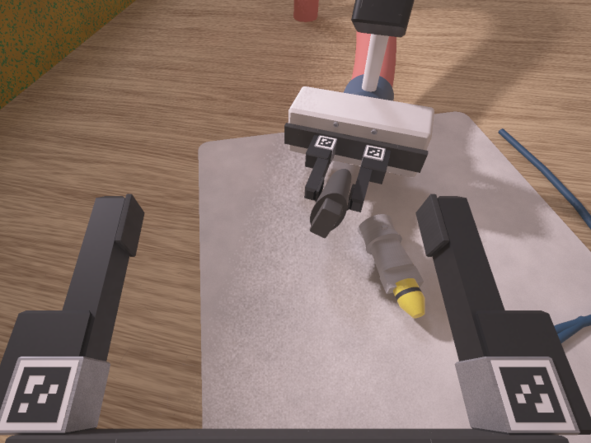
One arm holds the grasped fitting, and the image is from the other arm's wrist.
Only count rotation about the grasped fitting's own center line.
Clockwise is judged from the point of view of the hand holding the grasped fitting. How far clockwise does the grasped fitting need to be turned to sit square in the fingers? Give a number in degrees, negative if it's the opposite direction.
15
